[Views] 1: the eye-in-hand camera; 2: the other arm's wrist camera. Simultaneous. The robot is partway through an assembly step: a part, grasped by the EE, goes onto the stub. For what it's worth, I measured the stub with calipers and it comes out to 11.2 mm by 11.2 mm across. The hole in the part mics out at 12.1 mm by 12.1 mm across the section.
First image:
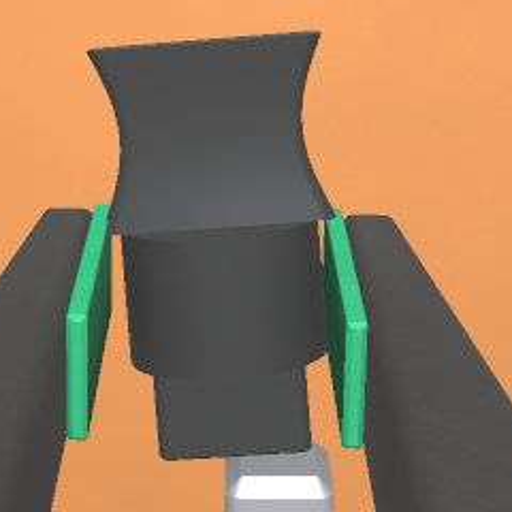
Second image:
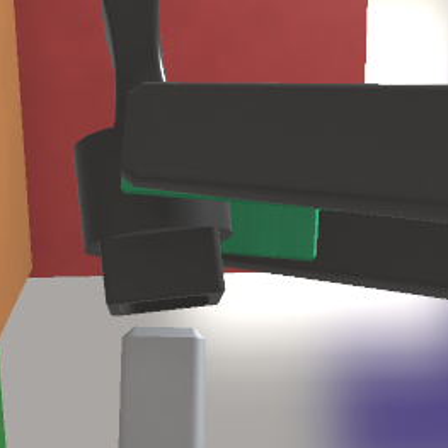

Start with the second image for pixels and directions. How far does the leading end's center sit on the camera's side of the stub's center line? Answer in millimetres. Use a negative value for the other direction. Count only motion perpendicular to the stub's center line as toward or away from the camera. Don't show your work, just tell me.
4.4

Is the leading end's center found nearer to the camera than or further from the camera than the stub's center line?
Nearer

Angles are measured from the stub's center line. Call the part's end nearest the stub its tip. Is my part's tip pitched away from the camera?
Yes.

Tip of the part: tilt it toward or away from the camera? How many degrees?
Toward, 4°

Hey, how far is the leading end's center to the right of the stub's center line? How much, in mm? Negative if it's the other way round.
0.2

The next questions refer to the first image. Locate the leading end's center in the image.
(235, 431)

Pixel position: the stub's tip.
(277, 457)

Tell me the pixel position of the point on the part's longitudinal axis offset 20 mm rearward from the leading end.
(220, 243)

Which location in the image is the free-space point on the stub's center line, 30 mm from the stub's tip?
(275, 183)

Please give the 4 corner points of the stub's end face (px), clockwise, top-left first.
(239, 439), (314, 439), (319, 477), (239, 477)

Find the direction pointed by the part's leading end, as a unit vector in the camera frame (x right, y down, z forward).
[0.08, 1.00, 0.01]

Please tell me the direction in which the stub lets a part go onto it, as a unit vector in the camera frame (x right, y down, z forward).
[0.02, 0.99, 0.15]

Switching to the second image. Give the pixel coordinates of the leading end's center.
(165, 304)

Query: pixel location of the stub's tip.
(163, 331)

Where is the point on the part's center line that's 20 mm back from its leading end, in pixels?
(148, 159)

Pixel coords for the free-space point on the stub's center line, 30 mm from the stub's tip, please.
(168, 124)

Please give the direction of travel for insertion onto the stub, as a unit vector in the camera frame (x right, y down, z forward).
[-0.02, 0.98, -0.17]

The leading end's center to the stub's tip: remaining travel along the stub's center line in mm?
3.0 mm

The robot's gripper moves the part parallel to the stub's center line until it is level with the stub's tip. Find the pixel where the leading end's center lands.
(165, 326)

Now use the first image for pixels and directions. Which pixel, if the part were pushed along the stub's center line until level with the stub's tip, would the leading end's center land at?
(236, 458)
